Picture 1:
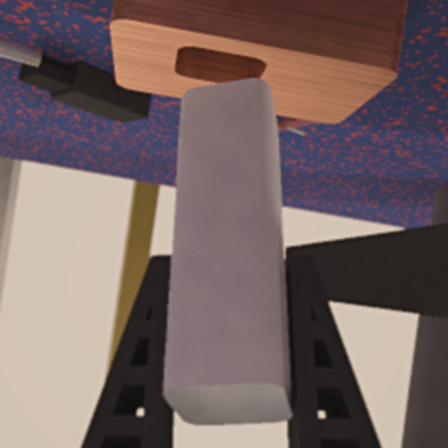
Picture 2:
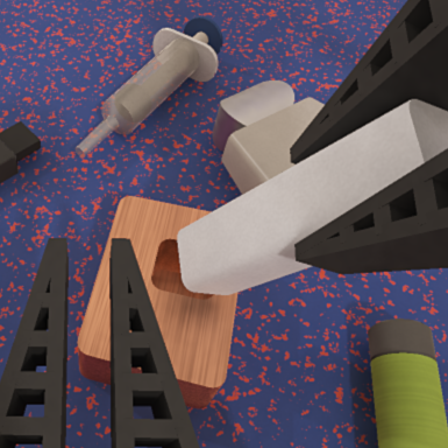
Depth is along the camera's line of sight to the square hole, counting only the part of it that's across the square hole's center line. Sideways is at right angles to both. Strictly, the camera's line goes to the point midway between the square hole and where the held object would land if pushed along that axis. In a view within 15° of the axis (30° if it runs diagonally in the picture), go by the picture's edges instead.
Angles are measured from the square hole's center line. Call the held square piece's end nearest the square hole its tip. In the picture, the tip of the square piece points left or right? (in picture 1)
left
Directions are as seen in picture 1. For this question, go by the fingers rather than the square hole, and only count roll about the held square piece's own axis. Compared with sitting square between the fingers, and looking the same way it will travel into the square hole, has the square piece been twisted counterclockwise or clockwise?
counterclockwise
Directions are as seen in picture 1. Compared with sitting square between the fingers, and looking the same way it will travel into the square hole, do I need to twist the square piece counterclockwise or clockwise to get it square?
clockwise
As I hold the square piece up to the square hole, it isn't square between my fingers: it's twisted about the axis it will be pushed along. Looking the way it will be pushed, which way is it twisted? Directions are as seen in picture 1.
Counterclockwise
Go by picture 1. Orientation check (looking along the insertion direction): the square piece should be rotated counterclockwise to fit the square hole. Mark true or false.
False
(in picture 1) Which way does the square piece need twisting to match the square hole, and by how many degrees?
Clockwise, 22°
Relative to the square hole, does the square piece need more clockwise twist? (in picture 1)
Yes.
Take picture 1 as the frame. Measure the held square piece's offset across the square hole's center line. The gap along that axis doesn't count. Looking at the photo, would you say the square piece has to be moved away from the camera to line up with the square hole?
Yes
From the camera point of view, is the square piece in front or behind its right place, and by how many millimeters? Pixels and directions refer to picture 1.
In front, 4 mm
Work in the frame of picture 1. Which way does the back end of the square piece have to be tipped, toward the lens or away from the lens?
Away from the lens
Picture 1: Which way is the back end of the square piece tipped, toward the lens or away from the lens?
Toward the lens
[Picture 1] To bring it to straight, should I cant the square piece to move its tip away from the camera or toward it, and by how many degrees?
Tip toward the camera, 30°
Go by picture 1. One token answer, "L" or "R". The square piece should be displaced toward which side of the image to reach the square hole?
L
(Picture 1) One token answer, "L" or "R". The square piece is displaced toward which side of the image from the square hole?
R
